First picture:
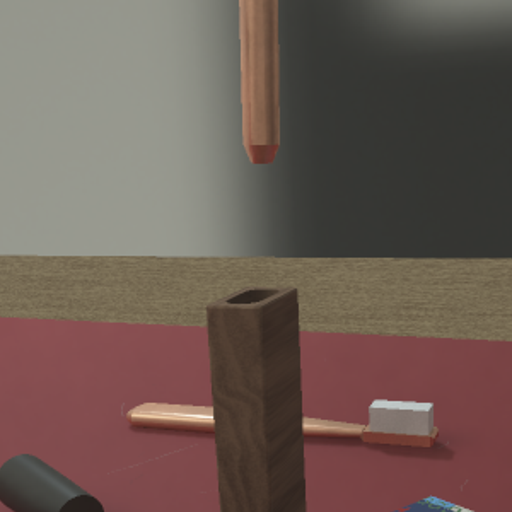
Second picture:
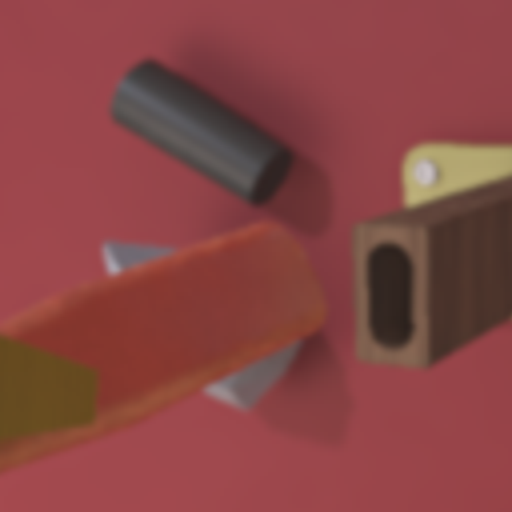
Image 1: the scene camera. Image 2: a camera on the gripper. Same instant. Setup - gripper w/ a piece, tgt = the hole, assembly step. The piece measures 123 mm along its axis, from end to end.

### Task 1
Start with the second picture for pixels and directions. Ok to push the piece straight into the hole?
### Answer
Not yet. Twist the piece 29 deg clockwise, as seen from its tail end. Shift the piece 8 mm down in the image and 3 mm away from the camera. Then guide it straight in.
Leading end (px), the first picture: [261, 162]
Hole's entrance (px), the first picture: [253, 296]
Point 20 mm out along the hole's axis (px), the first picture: [248, 204]
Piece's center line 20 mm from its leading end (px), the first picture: [259, 66]
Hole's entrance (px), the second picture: [390, 296]
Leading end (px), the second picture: [299, 272]
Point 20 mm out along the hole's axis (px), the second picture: [331, 323]
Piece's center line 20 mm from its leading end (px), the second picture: [226, 303]
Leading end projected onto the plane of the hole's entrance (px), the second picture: [387, 239]
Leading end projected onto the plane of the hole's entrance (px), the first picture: [267, 288]
